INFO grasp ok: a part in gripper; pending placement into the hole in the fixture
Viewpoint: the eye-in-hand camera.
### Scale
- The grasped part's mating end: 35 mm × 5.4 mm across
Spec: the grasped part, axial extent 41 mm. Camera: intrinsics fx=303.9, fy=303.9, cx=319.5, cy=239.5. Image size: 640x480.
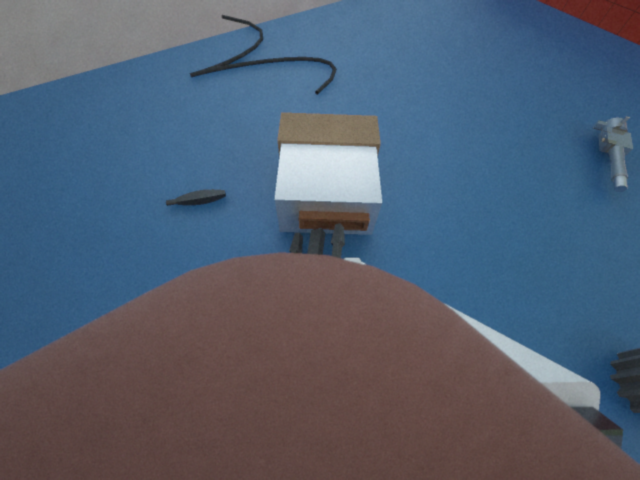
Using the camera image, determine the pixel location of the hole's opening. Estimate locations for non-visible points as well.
[333, 224]
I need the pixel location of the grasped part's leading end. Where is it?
[318, 230]
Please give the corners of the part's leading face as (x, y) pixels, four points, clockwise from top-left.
[294, 233], [340, 223], [344, 228], [298, 237]
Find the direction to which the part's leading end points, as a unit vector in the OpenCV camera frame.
[0.12, -0.83, 0.55]
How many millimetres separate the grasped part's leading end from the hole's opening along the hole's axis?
1.8 mm
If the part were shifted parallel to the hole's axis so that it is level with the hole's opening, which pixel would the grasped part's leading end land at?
[318, 228]
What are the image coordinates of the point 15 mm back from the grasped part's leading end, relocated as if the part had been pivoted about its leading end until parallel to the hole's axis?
[318, 252]
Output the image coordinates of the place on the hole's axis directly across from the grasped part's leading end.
[333, 227]
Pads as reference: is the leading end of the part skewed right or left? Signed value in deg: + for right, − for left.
8
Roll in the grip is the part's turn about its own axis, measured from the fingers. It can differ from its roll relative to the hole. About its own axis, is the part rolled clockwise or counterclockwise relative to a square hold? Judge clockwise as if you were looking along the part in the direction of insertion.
counterclockwise
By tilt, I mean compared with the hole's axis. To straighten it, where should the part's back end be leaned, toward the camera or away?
It should be leaned away from the camera.
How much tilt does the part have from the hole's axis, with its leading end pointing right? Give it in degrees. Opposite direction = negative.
6
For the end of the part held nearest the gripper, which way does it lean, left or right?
left
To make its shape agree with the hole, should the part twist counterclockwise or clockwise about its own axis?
clockwise
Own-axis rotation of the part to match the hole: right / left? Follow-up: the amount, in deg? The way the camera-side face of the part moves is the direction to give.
right, 30°
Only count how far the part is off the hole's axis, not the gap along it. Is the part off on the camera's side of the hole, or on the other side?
the other side
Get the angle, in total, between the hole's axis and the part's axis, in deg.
6°
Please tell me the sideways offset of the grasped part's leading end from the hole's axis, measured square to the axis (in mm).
9.8 mm
